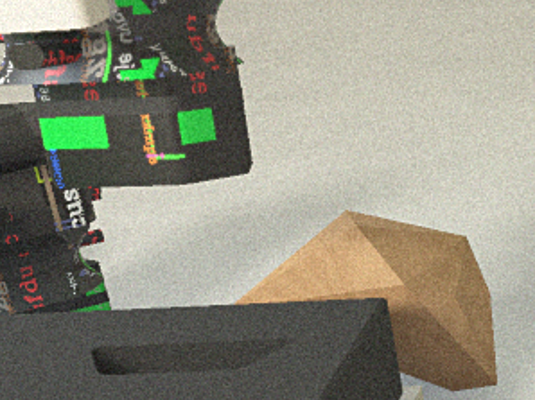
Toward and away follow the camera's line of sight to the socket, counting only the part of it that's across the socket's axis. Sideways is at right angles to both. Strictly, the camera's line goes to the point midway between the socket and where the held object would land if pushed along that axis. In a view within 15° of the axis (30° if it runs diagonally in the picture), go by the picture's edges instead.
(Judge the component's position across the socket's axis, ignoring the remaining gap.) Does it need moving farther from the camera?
No.
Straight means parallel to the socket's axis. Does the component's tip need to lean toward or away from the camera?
It needs to lean away from the camera.
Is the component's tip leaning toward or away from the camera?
It's leaning toward the camera.
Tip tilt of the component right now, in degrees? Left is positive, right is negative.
+3°
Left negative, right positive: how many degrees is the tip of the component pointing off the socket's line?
-3°
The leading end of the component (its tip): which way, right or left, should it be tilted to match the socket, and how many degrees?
Right, 3°
